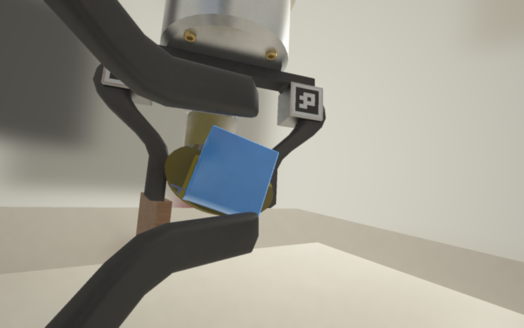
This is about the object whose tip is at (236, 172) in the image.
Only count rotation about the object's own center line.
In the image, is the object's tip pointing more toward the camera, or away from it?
Toward
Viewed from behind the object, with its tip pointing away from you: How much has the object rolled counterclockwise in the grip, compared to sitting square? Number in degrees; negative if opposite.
15
